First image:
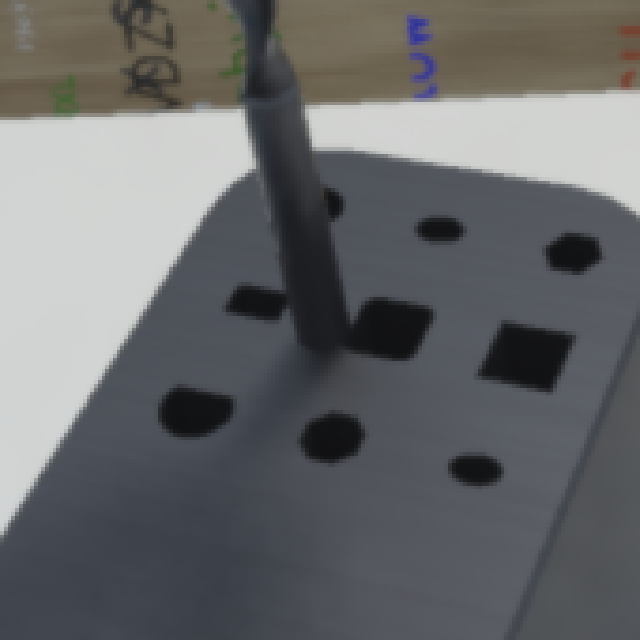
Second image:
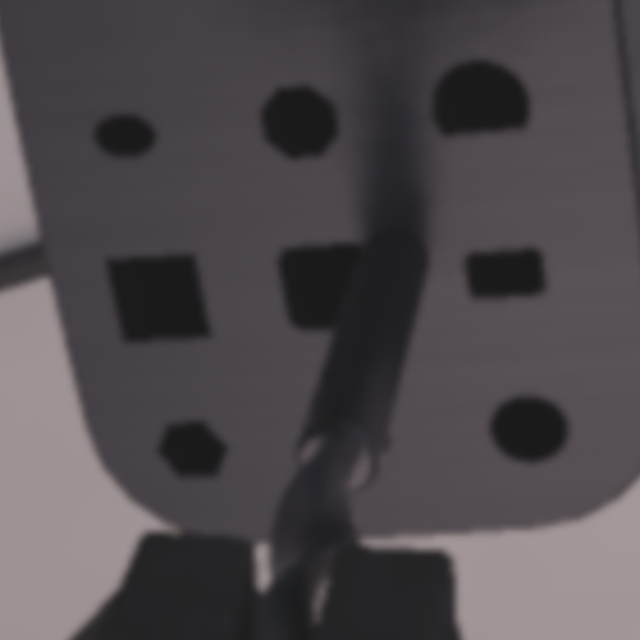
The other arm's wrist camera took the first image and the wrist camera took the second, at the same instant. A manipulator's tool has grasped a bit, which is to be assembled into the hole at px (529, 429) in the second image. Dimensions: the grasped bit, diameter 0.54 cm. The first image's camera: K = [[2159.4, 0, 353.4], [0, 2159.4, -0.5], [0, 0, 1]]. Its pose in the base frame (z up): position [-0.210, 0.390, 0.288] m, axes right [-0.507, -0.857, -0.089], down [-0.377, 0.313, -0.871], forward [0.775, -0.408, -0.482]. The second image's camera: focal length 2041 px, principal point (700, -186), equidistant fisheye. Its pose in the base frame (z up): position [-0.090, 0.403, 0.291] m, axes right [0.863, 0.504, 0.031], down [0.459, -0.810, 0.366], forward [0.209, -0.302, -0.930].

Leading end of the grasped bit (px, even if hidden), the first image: (324, 334)
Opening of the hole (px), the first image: (314, 207)
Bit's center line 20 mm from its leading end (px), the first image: (289, 177)
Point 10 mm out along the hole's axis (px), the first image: (297, 133)
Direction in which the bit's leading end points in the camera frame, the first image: [0.15, 0.79, 0.60]
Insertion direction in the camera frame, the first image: [0.15, 0.79, 0.60]
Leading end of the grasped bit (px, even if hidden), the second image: (395, 255)
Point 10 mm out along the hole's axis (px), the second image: (521, 495)
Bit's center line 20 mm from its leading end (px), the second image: (359, 380)
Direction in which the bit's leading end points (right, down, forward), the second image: [-0.02, -0.22, 0.98]
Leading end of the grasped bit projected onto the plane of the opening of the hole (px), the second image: (396, 255)
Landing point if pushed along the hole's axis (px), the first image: (324, 335)

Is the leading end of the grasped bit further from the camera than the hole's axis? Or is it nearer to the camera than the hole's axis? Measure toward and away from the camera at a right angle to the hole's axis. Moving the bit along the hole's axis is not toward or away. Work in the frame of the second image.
Nearer

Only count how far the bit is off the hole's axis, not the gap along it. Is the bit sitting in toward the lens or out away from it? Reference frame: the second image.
in

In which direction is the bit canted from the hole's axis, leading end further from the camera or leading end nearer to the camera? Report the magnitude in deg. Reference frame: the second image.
0 degrees

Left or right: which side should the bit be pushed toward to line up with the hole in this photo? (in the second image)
right

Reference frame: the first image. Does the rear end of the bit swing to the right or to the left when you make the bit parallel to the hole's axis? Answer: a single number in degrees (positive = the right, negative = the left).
0
